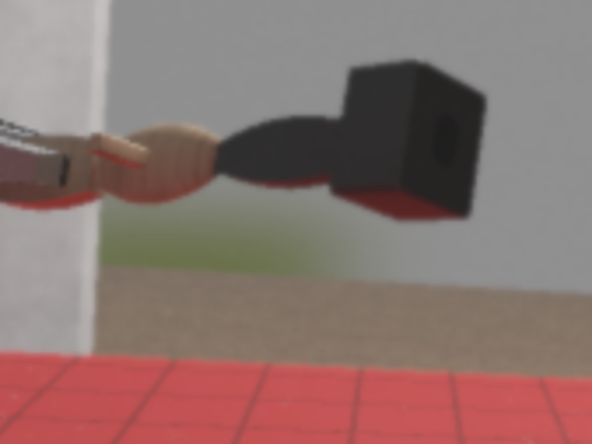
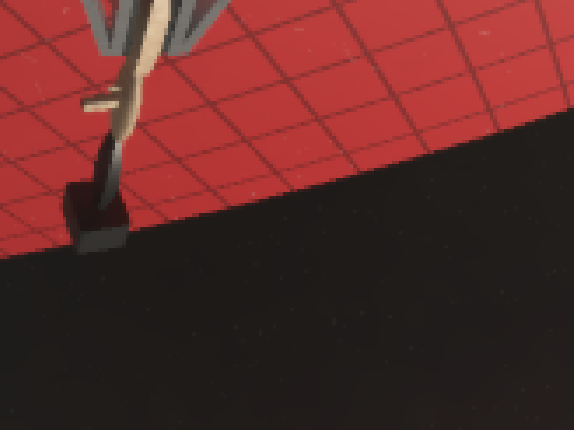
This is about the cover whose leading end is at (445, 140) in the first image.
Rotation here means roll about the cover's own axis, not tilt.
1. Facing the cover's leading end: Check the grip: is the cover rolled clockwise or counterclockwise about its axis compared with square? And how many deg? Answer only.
Clockwise, 12 degrees
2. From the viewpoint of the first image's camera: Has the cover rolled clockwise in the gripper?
Yes
